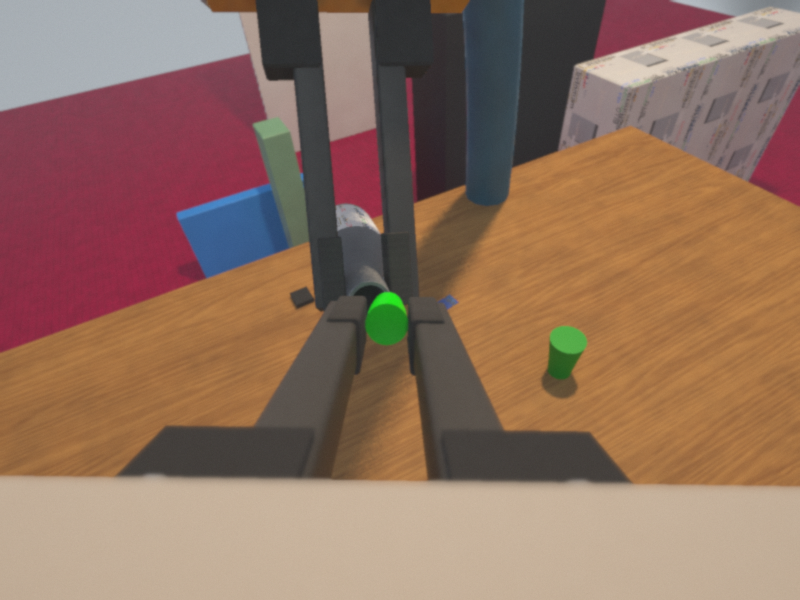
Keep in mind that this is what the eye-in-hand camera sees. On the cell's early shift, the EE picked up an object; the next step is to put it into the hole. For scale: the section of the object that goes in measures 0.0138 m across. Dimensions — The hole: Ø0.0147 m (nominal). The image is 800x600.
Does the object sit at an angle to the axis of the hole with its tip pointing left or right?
right
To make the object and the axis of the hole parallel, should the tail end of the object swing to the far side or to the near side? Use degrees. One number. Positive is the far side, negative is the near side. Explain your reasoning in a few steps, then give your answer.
Tip at [387, 306]
20 mm back along its center line: [387, 319]
If it were straight, that would be at [396, 326]
The difference has a component of 9.2 px to the near side
At about 2.57 px/mm, that's 9.2 / 2.57 = 3.6 mm
Its tail end leans asin(3.6 / 20) = 10° that way, so its tip points to the far side
Final answer: 10
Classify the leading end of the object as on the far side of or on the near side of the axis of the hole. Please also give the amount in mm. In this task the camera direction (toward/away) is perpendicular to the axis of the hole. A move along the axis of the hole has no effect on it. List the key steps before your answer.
Tip at [387, 306], hole at [369, 302]
Gap along the axis ≈ 4.9 mm
Pushed straight in, it lands at [386, 302]
Its miss has a component of 5.8 px to the far side
Scale that way ≈ 2.31 px/mm
Offset = 5.8 / 2.31 = 2.5 mm
Final answer: 2.5 mm to the far side
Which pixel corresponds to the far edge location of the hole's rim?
[375, 318]
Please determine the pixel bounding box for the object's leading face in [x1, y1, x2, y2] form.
[373, 292, 402, 320]
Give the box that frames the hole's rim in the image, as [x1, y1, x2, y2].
[351, 285, 387, 319]
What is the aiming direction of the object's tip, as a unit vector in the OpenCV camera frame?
[0.00, -0.20, 0.98]
